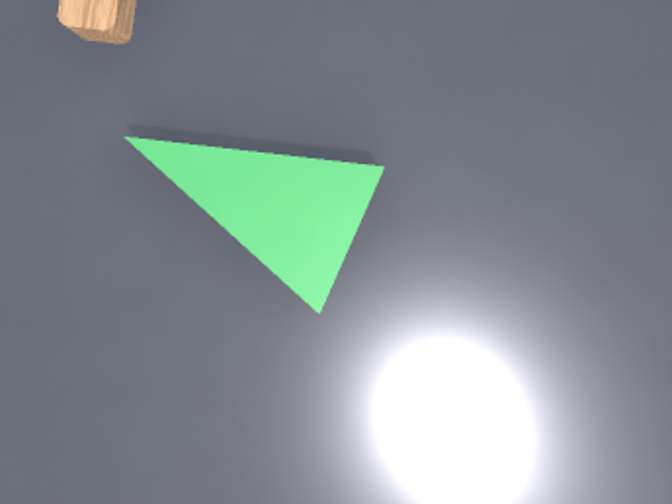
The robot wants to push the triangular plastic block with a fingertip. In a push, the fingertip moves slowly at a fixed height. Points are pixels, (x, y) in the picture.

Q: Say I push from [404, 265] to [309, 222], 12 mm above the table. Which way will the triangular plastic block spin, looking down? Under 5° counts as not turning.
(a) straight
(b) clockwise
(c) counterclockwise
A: a
